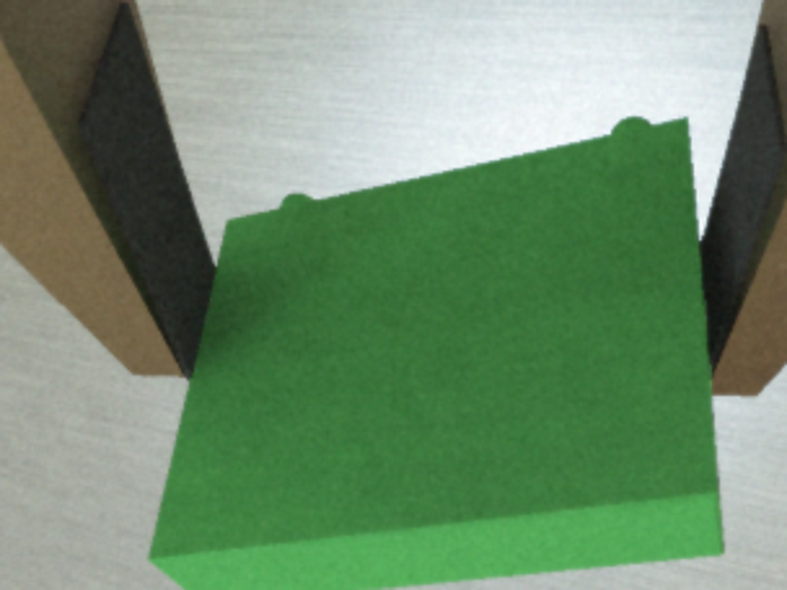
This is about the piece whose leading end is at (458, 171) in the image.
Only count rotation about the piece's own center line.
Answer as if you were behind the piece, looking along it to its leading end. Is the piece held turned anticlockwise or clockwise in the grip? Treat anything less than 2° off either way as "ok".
Anticlockwise
